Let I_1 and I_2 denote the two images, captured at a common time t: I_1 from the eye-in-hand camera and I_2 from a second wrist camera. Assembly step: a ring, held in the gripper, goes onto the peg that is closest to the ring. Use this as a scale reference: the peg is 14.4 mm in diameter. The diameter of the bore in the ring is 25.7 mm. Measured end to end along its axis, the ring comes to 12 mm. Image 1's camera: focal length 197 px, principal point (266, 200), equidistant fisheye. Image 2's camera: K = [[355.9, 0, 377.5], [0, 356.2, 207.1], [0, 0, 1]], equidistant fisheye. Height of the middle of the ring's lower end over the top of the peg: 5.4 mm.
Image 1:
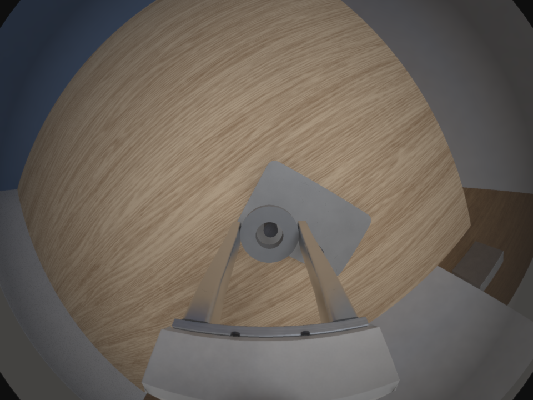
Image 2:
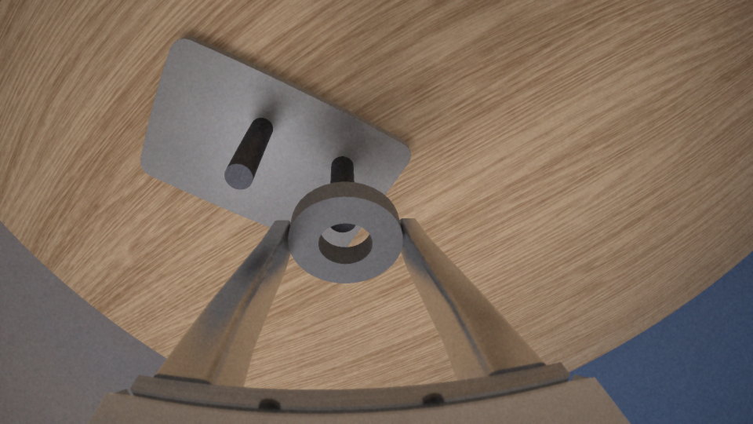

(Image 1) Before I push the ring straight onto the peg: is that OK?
Yes. It's lined up and straight, so guide it straight on.
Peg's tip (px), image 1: (270, 230)
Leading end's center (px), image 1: (269, 232)
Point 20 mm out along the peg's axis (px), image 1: (270, 236)
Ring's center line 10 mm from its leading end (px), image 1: (269, 235)
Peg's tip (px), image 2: (342, 221)
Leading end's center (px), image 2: (345, 228)
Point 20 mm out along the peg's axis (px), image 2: (342, 248)
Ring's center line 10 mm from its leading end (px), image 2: (345, 241)
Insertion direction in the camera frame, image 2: [-0.08, -0.59, 0.81]
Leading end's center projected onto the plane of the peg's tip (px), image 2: (345, 221)
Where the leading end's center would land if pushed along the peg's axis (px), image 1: (269, 230)
